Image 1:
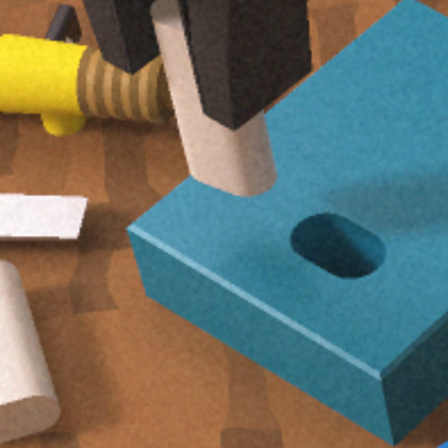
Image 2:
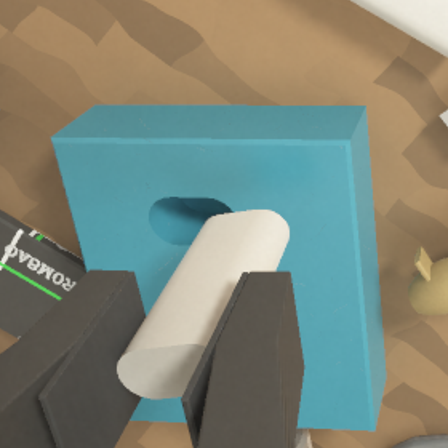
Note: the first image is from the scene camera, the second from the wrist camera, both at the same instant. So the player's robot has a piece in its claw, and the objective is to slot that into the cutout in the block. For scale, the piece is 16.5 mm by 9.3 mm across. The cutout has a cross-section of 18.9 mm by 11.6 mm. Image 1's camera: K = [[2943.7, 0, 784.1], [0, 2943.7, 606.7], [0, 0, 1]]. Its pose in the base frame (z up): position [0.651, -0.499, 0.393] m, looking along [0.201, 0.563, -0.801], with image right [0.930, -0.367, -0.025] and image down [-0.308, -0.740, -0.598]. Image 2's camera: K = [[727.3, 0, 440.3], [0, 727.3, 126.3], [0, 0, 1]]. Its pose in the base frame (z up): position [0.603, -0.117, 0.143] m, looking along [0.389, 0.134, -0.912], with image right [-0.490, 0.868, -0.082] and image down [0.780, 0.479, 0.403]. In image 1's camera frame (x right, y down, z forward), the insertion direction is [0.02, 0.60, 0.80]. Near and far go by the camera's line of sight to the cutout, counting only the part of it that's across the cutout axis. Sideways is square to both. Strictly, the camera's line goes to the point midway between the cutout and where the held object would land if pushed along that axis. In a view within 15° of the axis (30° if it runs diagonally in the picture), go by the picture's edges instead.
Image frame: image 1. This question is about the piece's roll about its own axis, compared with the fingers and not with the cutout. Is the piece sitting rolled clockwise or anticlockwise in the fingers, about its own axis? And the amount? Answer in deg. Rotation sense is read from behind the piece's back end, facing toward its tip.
9° anticlockwise
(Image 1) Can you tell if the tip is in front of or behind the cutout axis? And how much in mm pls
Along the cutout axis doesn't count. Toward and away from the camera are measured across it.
9.3 mm behind
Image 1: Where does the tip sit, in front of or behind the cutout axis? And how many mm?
9.3 mm behind
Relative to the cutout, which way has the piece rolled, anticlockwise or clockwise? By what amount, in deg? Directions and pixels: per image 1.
9° anticlockwise
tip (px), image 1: [233, 171]
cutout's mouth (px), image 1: [338, 245]
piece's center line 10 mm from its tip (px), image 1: [223, 128]
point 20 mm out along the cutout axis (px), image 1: [321, 163]
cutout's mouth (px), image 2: [193, 222]
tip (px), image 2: [245, 233]
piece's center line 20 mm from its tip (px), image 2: [208, 304]
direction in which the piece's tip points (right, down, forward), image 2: [0.05, -0.43, 0.90]
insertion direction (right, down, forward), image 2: [0.08, -0.40, 0.91]
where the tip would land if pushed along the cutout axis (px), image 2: [267, 197]
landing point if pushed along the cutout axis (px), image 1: [246, 225]
